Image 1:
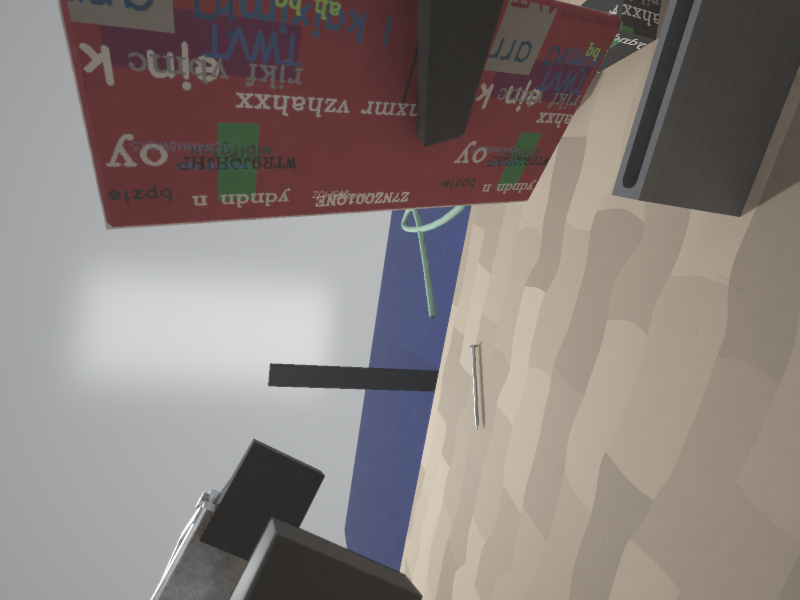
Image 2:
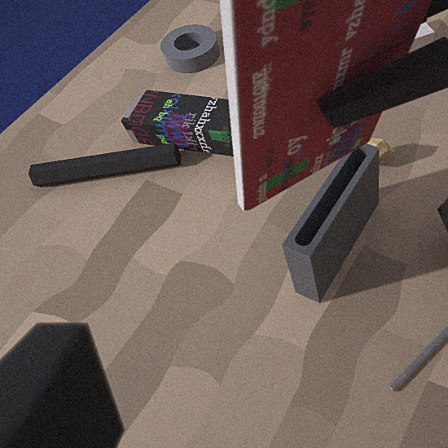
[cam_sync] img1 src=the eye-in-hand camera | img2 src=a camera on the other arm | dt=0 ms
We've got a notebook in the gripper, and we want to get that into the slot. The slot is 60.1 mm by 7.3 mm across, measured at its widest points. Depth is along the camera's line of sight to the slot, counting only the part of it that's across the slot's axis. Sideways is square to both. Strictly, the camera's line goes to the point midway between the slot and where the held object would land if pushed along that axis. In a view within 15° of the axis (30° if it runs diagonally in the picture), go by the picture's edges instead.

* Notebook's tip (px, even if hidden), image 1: [565, 119]
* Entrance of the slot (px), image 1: [657, 92]
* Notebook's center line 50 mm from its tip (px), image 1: [434, 112]
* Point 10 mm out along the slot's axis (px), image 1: [630, 85]
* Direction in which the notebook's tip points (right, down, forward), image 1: [0.86, -0.15, 0.49]
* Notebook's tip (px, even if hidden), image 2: [307, 170]
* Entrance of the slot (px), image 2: [333, 193]
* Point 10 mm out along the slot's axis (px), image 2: [331, 178]
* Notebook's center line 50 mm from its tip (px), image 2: [323, 94]
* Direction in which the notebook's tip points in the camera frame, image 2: [-0.15, 0.30, 0.94]
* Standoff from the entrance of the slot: 28 mm
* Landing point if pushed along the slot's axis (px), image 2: [314, 212]
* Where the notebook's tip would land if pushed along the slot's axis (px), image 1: [638, 134]
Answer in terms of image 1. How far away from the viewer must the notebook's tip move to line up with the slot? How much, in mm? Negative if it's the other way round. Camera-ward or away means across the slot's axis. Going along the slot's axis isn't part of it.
0
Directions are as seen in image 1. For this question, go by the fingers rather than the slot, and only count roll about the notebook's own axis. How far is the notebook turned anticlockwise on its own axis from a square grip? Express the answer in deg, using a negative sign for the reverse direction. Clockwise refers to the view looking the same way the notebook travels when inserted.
14.0
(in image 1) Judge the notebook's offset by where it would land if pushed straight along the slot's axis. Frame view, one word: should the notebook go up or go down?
up
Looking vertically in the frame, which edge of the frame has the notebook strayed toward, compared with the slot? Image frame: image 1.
The bottom edge
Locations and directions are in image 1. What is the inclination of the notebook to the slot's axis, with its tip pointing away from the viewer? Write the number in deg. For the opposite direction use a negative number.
19.3
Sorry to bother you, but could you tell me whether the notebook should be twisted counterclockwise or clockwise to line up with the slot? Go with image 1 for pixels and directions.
Counterclockwise
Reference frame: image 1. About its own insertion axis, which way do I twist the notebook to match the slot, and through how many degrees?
Counterclockwise, through 26.3 degrees.
